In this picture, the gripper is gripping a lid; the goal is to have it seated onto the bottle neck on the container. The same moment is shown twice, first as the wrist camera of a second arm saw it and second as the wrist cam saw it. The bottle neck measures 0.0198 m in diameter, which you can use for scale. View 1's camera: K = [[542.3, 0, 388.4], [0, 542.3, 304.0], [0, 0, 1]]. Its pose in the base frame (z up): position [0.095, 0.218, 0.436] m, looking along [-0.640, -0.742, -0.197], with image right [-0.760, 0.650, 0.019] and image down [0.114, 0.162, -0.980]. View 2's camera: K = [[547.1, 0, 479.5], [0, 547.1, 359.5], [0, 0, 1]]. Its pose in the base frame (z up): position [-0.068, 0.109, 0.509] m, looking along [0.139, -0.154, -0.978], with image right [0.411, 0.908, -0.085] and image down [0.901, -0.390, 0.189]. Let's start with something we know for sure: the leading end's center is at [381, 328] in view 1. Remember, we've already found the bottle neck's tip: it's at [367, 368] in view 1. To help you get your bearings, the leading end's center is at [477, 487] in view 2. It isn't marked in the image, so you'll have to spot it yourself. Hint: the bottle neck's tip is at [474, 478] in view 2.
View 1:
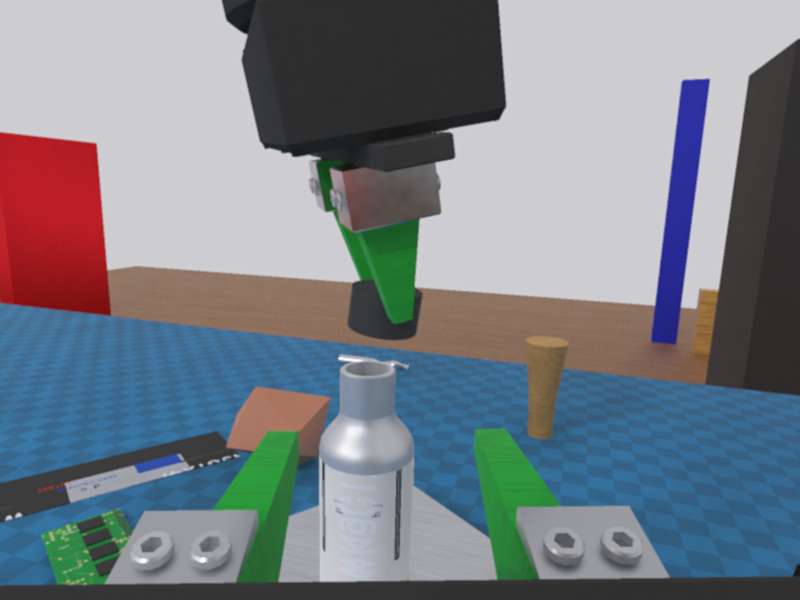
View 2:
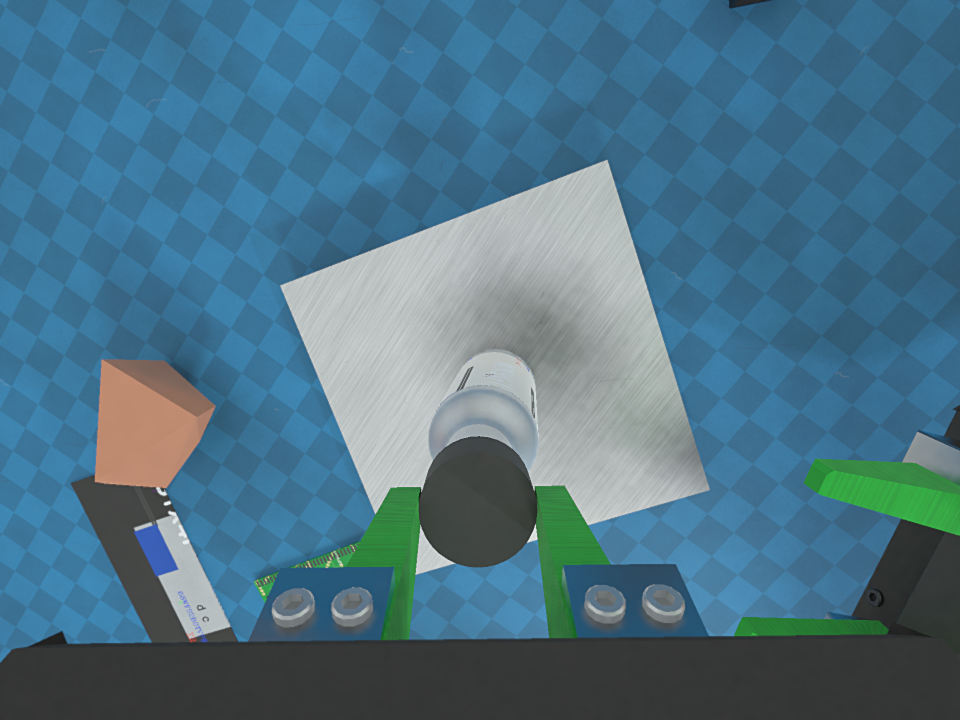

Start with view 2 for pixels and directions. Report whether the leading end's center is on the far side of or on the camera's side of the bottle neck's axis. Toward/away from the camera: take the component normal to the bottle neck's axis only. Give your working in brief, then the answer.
View 2: leading end at [477, 487], bottle neck at [474, 478]
View 1: leading end at [381, 328], bottle neck at [367, 368]
Let g be the gap along the axis, d the offset away from view 2's camera, and s the offset to the right in view 2
s ≈ 1.4 mm
In view 2 it looks 1.8 mm out along the axis: 0.4 g + 0.92 d - 0.01 s = 1.8
In view 1 it looks 14.0 mm out along the axis: 0.95 g - 0.01 d - 0.31 s = 14.0
Solving: g = 15.1 mm, d = -4.6 mm
So: camera's side
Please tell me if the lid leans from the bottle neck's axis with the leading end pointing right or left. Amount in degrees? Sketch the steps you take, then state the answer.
Leading end at [477, 487]
10 mm back along its center line: [477, 502]
If it were straight, that would be at [473, 507]
The difference has a component of 3.2 px right
At about 4.67 px/mm, that's 3.2 / 4.67 = 0.7 mm
Its back end leans asin(0.7 / 10) = 4° that way, so its leading end points left
So: left, 4°
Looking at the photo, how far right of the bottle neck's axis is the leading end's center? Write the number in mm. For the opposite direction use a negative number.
1.4
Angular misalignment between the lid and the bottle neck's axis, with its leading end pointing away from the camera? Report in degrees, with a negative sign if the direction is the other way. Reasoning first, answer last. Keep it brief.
Leading end at [477, 487]
10 mm back along its center line: [477, 502]
If it were straight, that would be at [473, 507]
The difference has a component of 5.0 px towards the camera
At about 4.32 px/mm, that's 5.0 / 4.32 = 1.2 mm
Its back end leans asin(1.2 / 10) = 7° that way, so its leading end points away from the camera
So: 7
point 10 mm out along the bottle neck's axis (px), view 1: [368, 341]
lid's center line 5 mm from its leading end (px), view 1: [383, 314]
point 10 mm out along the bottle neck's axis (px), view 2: [470, 494]
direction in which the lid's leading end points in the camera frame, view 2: [-0.01, -0.09, 1.00]
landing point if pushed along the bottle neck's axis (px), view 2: [483, 463]
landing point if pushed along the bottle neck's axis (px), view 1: [381, 369]
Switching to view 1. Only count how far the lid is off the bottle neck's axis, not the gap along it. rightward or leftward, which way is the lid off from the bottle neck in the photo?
rightward
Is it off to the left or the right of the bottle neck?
right
